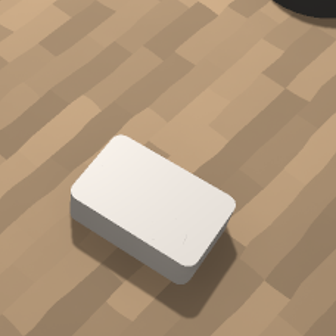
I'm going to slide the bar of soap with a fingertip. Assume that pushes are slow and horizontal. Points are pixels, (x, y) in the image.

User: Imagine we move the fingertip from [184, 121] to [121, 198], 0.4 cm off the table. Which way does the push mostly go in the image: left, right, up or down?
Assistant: down

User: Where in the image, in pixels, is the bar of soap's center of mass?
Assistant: [150, 207]

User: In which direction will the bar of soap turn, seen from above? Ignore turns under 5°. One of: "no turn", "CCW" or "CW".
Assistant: CCW
